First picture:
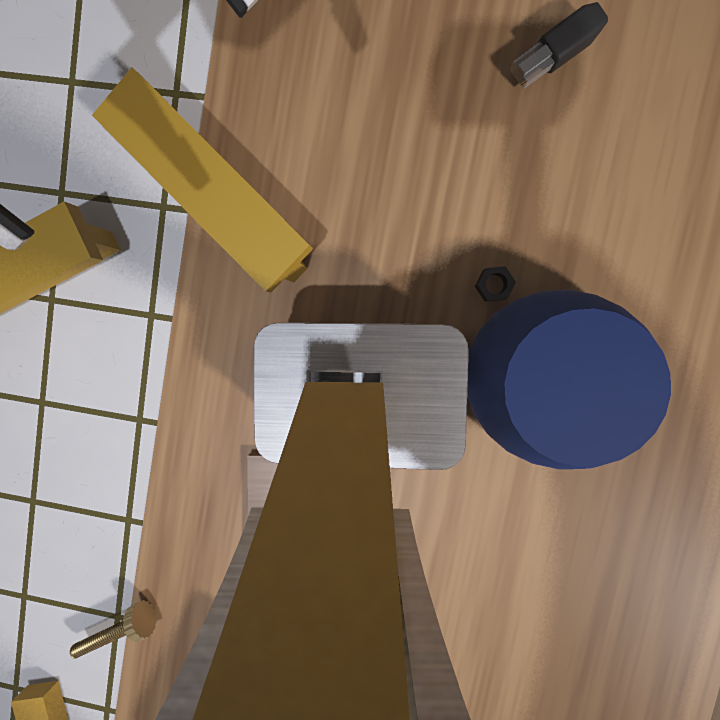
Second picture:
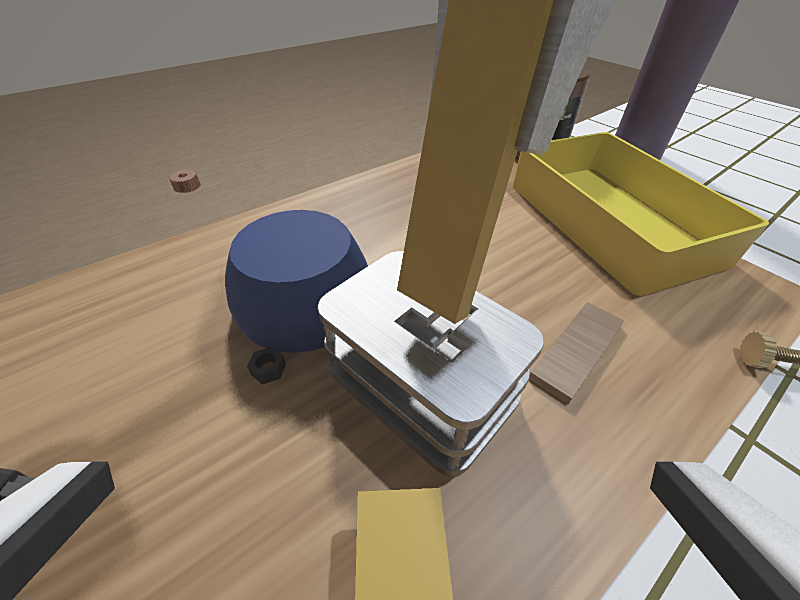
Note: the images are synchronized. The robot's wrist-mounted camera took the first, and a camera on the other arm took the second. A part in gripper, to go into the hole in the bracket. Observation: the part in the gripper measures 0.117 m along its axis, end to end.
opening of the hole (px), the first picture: [343, 408]
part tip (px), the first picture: [344, 416]
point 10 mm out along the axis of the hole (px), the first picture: [341, 413]
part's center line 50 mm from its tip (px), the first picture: [335, 502]
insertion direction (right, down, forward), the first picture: [0.09, -0.07, 0.99]
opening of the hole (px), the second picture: [445, 320]
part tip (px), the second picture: [445, 295]
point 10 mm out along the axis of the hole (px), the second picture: [447, 304]
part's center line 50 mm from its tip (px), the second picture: [476, 174]
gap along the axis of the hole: 13.4 mm
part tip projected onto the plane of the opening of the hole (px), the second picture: [442, 317]
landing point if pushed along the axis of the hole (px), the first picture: [348, 410]
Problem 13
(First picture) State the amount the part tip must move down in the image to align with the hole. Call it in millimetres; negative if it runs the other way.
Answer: -0.7
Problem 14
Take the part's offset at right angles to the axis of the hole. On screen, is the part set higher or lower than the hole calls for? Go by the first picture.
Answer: lower
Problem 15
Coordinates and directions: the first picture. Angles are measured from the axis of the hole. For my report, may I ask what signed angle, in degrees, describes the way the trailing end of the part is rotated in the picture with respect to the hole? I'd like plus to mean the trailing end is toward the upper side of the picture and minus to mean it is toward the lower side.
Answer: -16.2°
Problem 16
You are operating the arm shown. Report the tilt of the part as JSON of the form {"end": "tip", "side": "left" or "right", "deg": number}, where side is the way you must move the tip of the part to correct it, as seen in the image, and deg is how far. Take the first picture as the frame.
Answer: {"end": "tip", "side": "right", "deg": 3.3}
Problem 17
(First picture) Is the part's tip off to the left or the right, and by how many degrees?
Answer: The left, 3.3°
